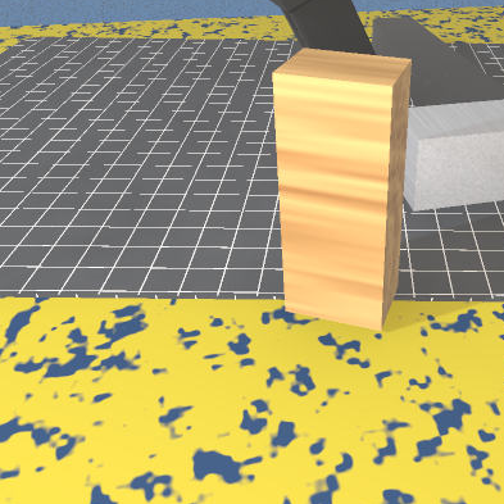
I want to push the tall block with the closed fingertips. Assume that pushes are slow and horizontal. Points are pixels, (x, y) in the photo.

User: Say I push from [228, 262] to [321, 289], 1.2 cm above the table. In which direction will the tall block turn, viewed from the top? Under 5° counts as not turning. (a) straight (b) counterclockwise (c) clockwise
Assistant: b

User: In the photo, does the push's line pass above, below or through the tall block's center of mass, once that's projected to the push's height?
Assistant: Below it

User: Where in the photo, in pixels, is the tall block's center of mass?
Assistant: [343, 194]
